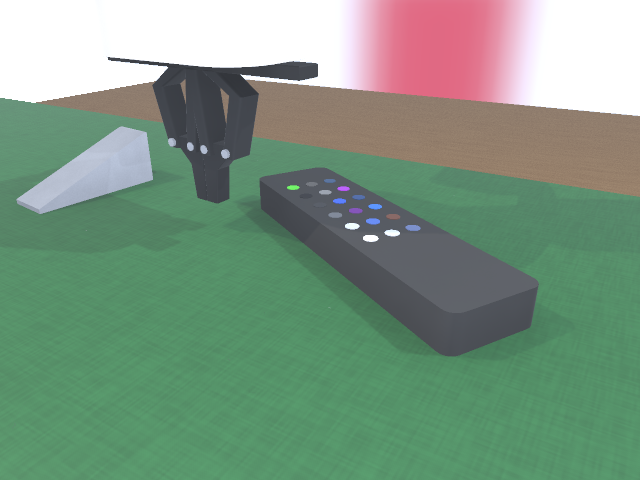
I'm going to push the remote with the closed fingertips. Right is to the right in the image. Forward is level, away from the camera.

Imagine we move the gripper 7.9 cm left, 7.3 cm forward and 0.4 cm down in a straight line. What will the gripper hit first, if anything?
The solid steel wedge
